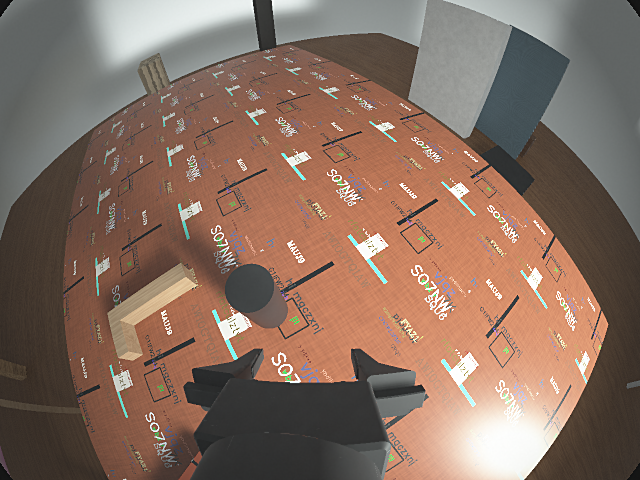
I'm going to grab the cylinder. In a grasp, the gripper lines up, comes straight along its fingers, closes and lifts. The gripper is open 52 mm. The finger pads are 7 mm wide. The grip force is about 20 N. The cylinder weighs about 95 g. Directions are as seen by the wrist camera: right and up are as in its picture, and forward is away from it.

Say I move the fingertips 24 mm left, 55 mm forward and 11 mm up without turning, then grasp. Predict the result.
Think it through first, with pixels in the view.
Open fingertips: (249, 309) and (312, 310)
Their height above the table: 66 mm
Way in: a finger hits the cylinder at (244, 312).
Answer: A finger hits the cylinder on the way in.

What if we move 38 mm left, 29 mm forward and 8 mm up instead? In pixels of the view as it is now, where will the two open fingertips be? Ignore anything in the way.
(222, 321) and (292, 324)

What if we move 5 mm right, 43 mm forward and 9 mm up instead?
(281, 317) and (350, 316)
